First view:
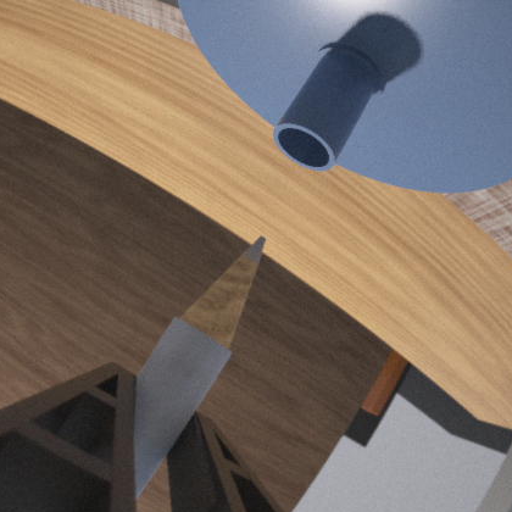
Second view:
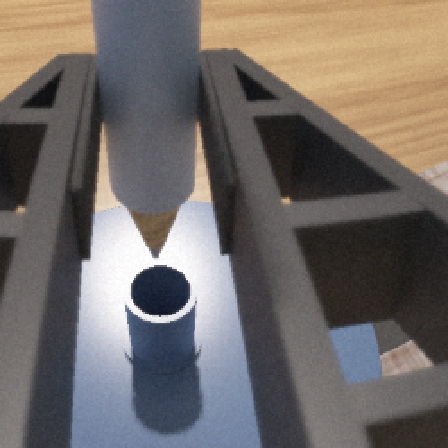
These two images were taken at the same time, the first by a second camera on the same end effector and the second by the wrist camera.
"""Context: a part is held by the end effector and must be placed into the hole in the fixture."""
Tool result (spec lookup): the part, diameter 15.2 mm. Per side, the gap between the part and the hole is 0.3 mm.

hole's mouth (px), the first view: (303, 148)
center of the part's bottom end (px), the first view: (263, 237)
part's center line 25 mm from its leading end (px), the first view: (207, 328)
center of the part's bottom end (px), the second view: (155, 256)
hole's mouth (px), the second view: (160, 290)
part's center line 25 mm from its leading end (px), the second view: (152, 185)
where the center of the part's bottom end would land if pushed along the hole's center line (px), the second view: (158, 319)
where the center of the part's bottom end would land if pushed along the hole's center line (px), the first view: (321, 140)

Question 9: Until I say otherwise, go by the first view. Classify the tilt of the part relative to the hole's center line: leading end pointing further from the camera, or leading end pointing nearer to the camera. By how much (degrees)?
0.0 degrees

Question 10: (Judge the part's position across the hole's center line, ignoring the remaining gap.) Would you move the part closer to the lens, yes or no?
No

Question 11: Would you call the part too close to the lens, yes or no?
Yes
